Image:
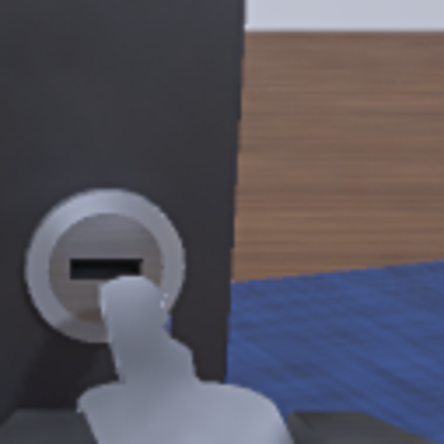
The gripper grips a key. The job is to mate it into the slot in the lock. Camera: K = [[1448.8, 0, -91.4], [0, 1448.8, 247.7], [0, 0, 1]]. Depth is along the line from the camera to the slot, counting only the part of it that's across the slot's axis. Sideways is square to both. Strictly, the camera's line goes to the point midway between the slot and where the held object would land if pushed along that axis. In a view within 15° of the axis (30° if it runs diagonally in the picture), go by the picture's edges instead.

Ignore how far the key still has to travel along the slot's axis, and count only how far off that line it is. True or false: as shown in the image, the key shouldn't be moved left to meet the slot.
False
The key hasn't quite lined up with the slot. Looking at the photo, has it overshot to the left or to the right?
It has overshot to the right.
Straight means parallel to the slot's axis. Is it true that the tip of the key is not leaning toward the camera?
No
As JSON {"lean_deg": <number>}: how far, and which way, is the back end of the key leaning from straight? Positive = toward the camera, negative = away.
{"lean_deg": -2}
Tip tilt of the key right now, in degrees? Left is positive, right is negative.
-4°
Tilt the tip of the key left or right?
Left
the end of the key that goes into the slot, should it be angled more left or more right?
left
